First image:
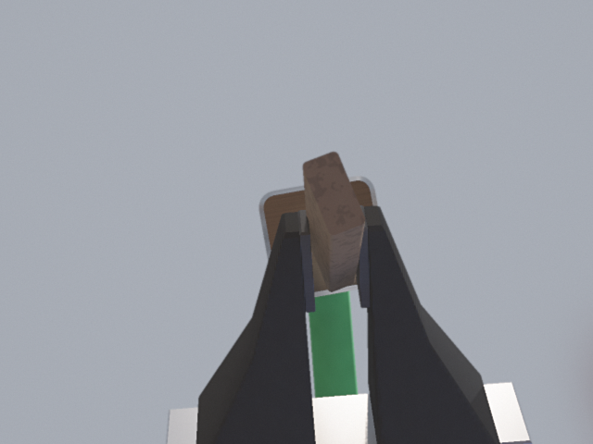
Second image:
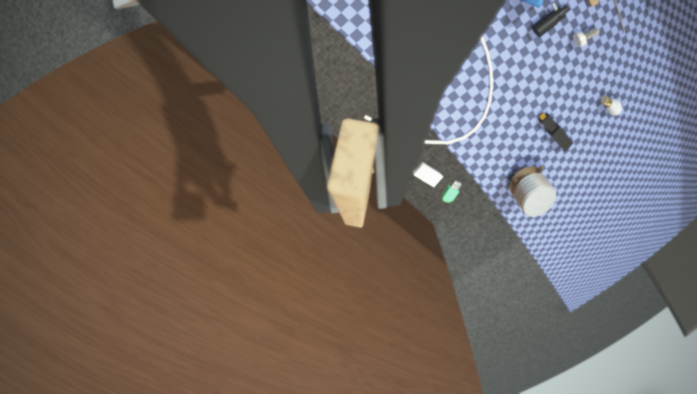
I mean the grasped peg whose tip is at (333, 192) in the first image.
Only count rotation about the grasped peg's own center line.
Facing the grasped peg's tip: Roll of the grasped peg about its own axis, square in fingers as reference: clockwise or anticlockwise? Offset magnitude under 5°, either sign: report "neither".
anticlockwise

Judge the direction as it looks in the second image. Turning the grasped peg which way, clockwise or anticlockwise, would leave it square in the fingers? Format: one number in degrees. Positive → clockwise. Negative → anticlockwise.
-17

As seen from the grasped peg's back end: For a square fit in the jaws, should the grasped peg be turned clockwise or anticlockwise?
anticlockwise

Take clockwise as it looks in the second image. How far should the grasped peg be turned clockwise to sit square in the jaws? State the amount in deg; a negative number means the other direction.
-17
